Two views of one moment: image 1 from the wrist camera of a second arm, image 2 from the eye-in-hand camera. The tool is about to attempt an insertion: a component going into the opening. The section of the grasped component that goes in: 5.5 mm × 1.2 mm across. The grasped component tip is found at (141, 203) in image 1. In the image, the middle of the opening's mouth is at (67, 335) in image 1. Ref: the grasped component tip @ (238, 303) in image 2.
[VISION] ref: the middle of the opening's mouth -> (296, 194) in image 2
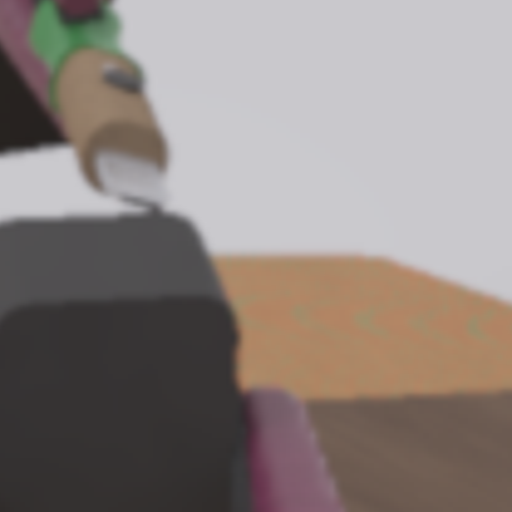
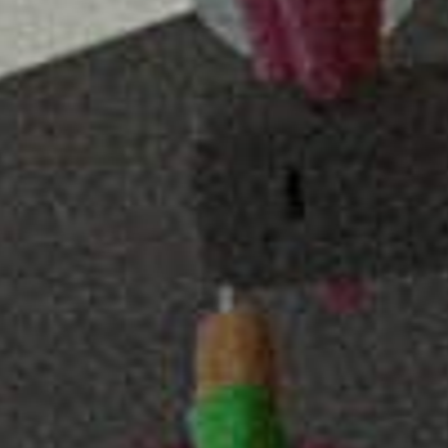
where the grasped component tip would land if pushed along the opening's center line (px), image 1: (160, 252)
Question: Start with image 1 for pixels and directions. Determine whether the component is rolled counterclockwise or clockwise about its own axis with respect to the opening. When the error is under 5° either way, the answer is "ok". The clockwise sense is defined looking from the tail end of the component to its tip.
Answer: counterclockwise
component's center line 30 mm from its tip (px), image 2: (237, 438)
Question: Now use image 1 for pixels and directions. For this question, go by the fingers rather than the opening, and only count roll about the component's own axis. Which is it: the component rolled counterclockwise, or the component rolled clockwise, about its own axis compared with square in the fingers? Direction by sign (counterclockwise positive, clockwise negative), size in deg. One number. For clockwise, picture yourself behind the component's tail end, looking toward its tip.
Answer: +25
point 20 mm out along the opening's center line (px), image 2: (300, 267)
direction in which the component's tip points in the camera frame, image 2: [0.00, -0.50, 0.87]
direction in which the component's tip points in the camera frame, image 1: [0.14, 0.48, -0.86]
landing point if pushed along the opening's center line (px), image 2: (238, 265)
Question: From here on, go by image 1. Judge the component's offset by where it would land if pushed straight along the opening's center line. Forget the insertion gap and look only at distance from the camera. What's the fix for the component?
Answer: Move it away from the camera.
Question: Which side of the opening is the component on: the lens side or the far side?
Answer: the lens side
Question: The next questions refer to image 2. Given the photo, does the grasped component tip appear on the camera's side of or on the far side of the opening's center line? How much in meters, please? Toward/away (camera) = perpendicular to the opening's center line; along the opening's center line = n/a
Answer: far side, 0.0079 m
